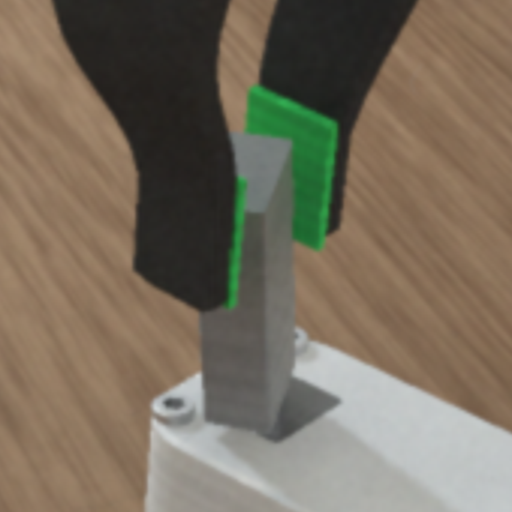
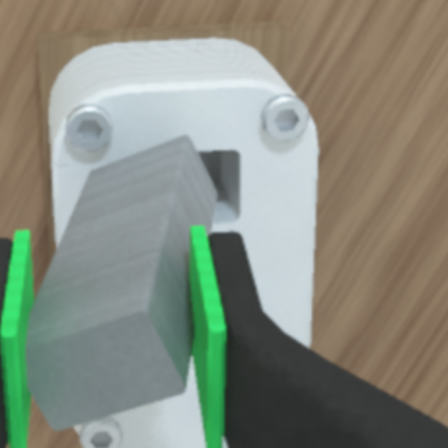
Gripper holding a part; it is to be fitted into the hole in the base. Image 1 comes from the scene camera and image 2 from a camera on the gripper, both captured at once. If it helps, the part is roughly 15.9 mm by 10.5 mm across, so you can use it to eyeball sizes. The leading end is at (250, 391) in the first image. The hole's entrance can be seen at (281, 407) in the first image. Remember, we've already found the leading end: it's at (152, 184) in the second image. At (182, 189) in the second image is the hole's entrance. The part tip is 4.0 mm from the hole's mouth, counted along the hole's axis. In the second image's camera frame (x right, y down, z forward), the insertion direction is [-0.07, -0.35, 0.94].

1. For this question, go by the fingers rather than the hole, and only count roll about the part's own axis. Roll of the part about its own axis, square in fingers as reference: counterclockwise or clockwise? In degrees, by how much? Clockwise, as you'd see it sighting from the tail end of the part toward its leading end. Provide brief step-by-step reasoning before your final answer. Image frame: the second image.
Across its leading end, its midline runs from (103, 202) to (203, 165)
Square in the fingers, that would run from (97, 181) to (208, 186)
So it's rolled about 25° counterclockwise
Answer: 25 degrees counterclockwise
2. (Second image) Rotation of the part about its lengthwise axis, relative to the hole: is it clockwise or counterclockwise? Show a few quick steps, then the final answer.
Across its leading end, its midline runs from (103, 202) to (203, 165)
Matched to the hole, that would run from (97, 181) to (208, 186)
So it's rolled about 24° counterclockwise
Answer: Counterclockwise
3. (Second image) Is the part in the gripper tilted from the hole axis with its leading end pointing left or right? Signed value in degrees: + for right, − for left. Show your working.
Leading end at (152, 184)
30 mm back along its center line: (120, 295)
If it were straight, that would be at (181, 280)
The difference has a component of 63.4 px left
At about 8.66 px/mm, that's 63.4 / 8.66 = 7.3 mm
Its tail end leans asin(7.3 / 30) = 14° that way, so its leading end points right
Answer: +14
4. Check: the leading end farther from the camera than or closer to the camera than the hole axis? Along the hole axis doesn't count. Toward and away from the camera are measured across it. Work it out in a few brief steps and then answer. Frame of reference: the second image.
The second image: leading end at (152, 184), hole at (182, 189)
The first image: leading end at (250, 391), hole at (281, 407)
Let g be the gap along the axis, d the offset away from the second image's camera, and s the offset to the right in the second image
s ≈ -3.9 mm
In the second image it looks -2.2 mm out along the axis: 0.4 g + 0.92 d + 0.03 s = -2.2
In the first image it looks 1.9 mm out along the axis: 0.83 g - 0.18 d + 0.53 s = 1.9
Solving: g = 3.9 mm, d = -4.0 mm
Answer: Closer
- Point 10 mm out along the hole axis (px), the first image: (287, 353)
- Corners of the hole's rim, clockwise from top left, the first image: (217, 414), (286, 371), (345, 400), (276, 444)
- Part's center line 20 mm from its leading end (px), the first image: (247, 299)
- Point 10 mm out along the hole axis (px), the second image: (193, 216)
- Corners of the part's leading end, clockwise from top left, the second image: (87, 171), (188, 133), (219, 196), (118, 232)
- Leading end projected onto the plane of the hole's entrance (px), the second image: (149, 174)
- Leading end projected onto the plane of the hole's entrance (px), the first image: (248, 412)
